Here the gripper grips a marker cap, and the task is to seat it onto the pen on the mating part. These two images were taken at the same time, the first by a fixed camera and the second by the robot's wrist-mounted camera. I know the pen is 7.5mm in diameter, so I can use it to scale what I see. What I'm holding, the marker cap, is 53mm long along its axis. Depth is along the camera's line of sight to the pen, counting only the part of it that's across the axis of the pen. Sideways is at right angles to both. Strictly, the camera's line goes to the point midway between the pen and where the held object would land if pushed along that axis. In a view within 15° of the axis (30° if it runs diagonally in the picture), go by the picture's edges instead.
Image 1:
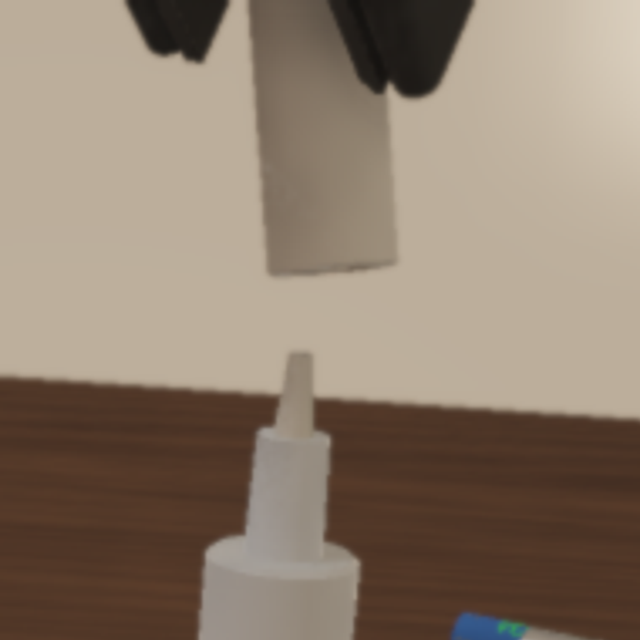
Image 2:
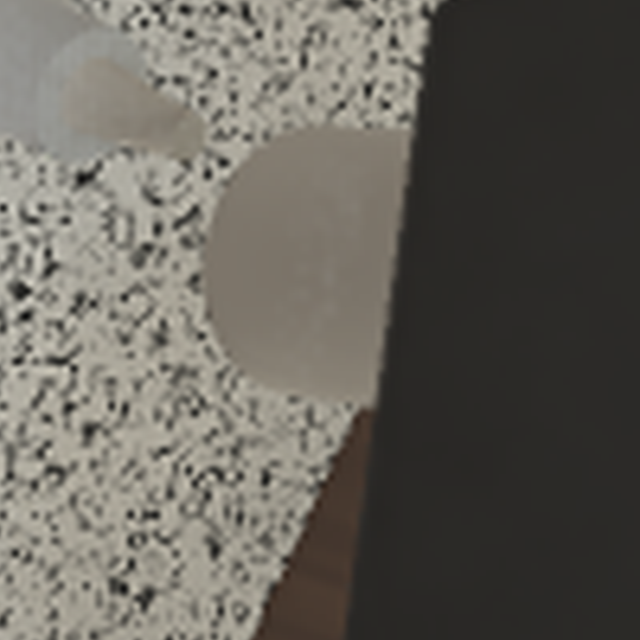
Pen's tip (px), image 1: [300, 353]
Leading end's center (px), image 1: [332, 270]
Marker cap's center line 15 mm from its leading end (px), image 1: [321, 100]
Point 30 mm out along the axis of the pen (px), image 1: [331, 16]
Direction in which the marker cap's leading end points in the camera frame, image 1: [0.08, 0.98, 0.16]
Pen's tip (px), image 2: [189, 138]
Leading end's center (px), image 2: [305, 258]
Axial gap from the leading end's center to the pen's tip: 8.2 mm
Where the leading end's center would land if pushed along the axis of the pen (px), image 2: [191, 204]
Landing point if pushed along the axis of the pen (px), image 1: [324, 360]
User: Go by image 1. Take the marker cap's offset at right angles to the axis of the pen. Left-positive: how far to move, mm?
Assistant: 2.2 mm
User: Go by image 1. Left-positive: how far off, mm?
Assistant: -2.2 mm
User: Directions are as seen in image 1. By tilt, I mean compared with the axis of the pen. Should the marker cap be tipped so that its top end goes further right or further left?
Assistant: right
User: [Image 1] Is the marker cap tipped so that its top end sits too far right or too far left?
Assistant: left
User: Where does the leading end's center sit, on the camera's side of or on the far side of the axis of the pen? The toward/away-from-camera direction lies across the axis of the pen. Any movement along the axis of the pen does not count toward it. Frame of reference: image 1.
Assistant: Camera's side
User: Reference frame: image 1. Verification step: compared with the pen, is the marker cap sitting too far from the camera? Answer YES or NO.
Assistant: NO
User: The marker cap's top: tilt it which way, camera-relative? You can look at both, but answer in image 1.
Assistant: Toward the camera.
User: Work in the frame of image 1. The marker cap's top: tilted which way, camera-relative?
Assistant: Away from the camera.
